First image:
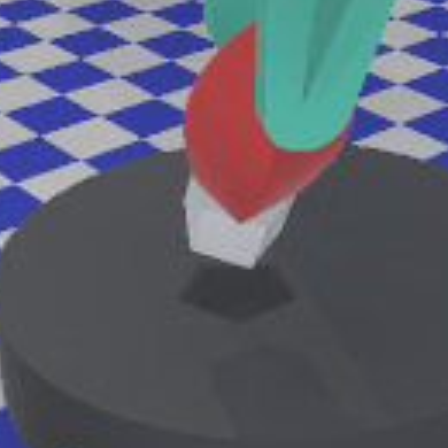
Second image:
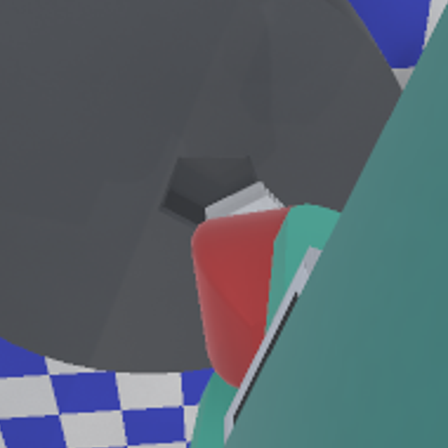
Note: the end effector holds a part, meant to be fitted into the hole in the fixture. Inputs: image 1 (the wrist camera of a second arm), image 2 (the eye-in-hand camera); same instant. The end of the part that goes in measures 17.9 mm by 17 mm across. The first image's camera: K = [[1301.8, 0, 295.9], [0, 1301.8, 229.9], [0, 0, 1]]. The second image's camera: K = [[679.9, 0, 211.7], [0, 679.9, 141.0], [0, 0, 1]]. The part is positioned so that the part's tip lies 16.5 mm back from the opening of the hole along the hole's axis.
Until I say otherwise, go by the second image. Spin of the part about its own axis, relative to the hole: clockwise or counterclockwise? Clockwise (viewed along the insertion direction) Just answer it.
counterclockwise
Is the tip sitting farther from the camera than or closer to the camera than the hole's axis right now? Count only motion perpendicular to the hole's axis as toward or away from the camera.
closer
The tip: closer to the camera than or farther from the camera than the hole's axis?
closer
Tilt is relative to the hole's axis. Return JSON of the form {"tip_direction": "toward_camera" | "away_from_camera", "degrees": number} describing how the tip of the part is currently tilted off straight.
{"tip_direction": "away_from_camera", "degrees": 24}
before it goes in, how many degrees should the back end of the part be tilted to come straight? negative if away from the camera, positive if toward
-24°
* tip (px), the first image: (228, 229)
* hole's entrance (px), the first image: (239, 287)
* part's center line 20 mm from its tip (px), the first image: (256, 150)
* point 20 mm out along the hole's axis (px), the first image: (237, 192)
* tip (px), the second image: (250, 229)
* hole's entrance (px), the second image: (213, 194)
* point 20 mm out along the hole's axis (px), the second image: (220, 263)
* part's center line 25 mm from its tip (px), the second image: (268, 280)
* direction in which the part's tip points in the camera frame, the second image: [-0.06, -0.17, 0.98]
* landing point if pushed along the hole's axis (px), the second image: (241, 175)
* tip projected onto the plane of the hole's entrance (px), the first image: (230, 308)
